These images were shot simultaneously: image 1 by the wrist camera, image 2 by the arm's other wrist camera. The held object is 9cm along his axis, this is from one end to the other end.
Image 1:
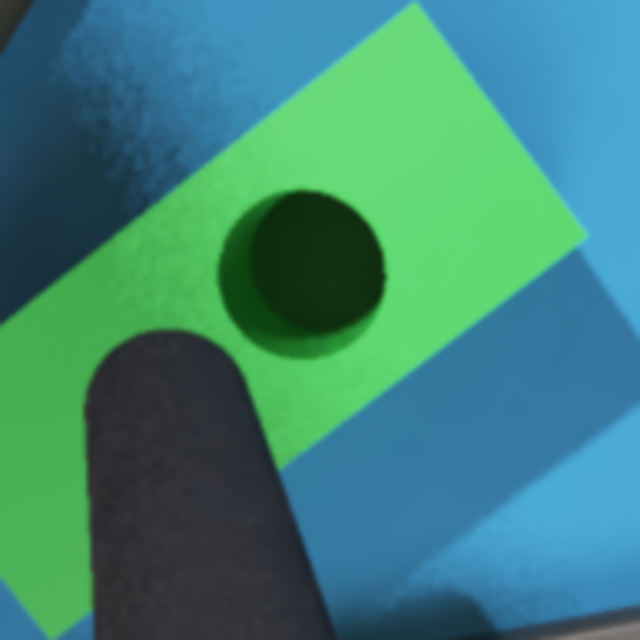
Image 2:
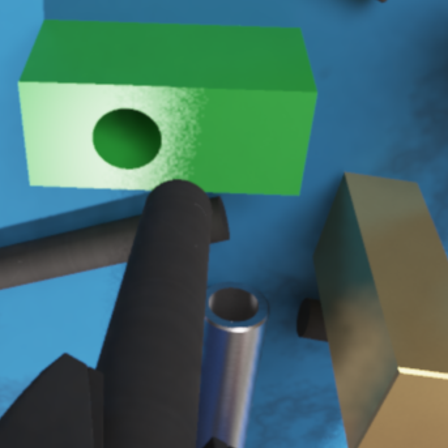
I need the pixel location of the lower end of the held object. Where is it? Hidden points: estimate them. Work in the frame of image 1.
(168, 409)

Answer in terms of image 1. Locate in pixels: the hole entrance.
(302, 275)

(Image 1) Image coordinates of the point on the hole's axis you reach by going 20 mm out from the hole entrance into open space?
(285, 289)

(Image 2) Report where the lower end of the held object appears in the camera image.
(177, 211)

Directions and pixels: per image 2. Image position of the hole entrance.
(126, 139)

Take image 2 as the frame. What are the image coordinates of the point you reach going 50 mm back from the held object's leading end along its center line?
(152, 347)

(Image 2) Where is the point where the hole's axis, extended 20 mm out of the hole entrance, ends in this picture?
(119, 189)

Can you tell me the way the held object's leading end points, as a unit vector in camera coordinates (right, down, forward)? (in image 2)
[0.10, -0.45, 0.89]

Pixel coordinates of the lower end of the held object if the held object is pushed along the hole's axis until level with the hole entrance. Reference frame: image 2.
(180, 134)

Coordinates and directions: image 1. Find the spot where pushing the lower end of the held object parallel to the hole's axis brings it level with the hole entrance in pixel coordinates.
(212, 369)

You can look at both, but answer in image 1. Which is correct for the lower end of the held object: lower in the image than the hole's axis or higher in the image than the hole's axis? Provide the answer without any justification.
lower

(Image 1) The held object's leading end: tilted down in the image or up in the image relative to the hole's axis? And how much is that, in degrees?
up, 9°

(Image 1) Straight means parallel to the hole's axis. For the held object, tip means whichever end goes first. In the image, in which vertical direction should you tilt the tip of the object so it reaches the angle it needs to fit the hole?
Down

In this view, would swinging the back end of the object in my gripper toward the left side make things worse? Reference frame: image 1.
No

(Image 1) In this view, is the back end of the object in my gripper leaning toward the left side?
No
